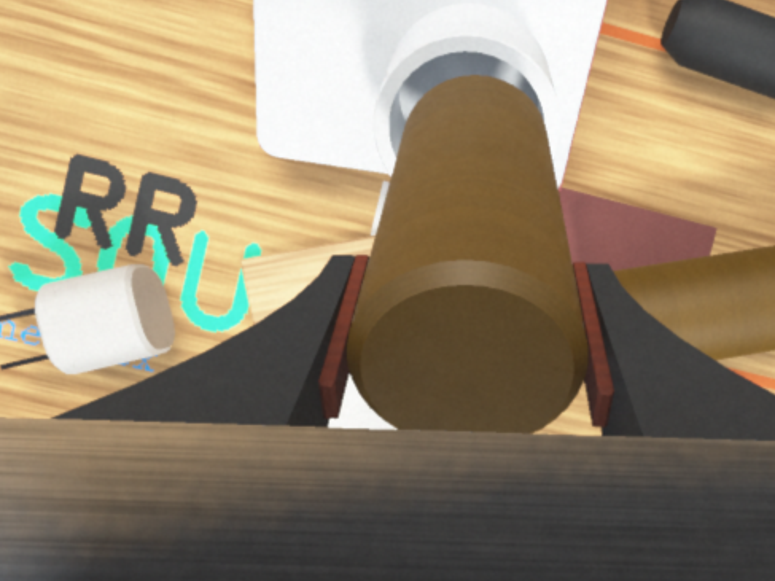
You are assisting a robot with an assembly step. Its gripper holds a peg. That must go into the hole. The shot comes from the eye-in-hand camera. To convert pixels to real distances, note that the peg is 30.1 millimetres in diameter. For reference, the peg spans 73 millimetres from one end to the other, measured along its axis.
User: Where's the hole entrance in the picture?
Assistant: (467, 132)
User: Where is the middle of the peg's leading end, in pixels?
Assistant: (475, 145)
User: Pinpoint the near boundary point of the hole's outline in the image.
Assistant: (470, 51)
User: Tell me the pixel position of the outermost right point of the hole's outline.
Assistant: (544, 136)
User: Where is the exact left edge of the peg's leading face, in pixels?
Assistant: (413, 141)
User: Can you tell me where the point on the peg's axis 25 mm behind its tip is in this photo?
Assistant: (473, 199)
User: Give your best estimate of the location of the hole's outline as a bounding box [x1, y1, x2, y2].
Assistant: [388, 51, 545, 202]
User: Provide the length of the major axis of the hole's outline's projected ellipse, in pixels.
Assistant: 157 px
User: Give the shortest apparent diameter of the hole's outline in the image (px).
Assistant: 150 px
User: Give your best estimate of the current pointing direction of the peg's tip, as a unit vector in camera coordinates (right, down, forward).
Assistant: [0.01, -0.58, 0.82]
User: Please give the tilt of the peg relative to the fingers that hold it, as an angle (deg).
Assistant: 0°
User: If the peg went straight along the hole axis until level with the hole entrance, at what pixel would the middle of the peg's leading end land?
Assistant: (476, 127)
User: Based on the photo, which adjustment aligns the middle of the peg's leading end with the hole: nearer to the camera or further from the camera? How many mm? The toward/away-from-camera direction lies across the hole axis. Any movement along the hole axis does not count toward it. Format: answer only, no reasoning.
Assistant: further, 1.2 mm
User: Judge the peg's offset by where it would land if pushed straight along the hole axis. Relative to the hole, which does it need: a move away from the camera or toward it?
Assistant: away
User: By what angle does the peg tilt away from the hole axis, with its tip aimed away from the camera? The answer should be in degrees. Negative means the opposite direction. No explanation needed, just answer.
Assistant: 0
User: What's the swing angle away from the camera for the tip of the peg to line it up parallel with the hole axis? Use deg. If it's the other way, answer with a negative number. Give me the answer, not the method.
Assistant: 0
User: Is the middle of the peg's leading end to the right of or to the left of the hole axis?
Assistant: right
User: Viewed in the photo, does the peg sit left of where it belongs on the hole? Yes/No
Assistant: No
